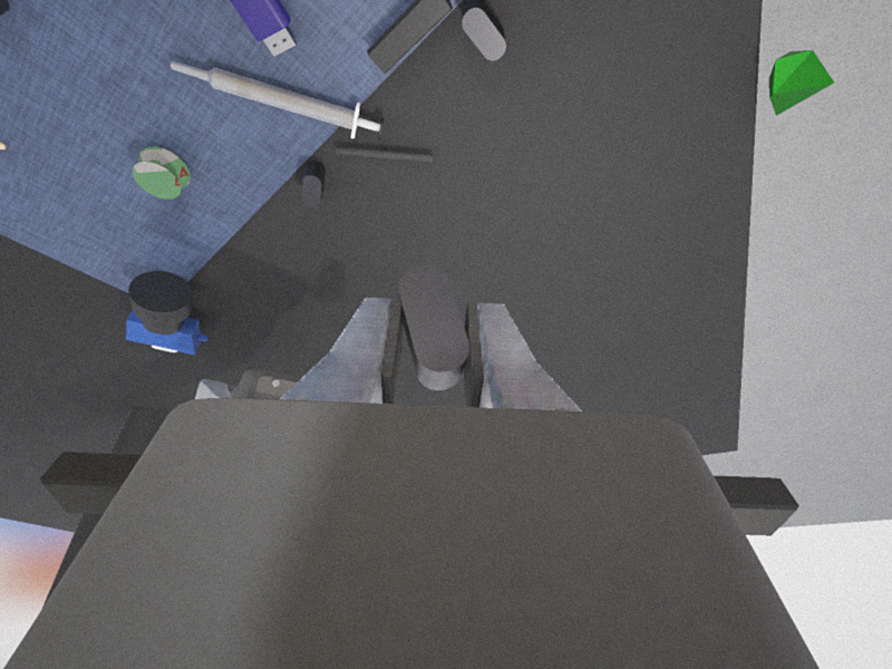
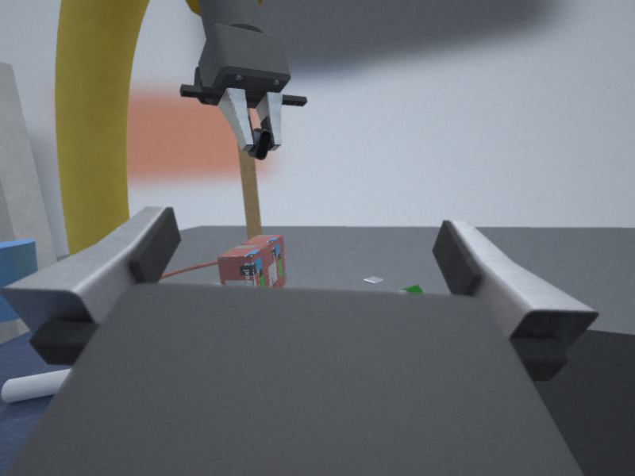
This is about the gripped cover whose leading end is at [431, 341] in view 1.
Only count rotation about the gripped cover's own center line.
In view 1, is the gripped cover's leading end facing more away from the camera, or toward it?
away

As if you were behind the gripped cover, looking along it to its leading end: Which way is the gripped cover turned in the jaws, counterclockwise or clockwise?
counterclockwise

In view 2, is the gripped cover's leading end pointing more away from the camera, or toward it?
toward

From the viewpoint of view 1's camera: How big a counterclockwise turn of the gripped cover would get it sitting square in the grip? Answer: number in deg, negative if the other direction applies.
-17.2
